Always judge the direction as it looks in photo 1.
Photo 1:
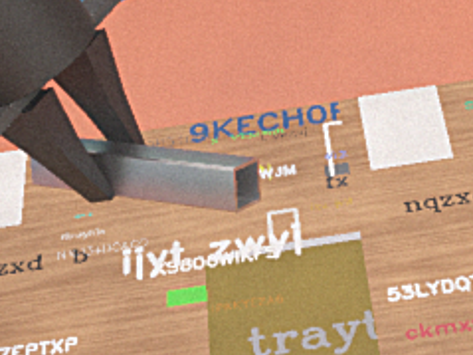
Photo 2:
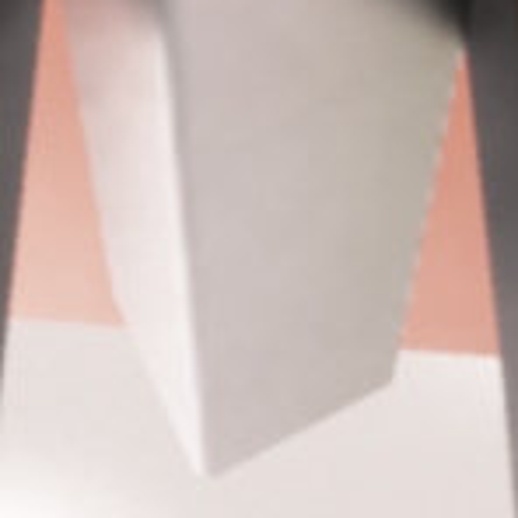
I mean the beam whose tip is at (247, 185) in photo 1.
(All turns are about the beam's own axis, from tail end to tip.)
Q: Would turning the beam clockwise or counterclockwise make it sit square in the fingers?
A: counterclockwise
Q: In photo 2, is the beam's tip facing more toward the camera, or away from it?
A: away
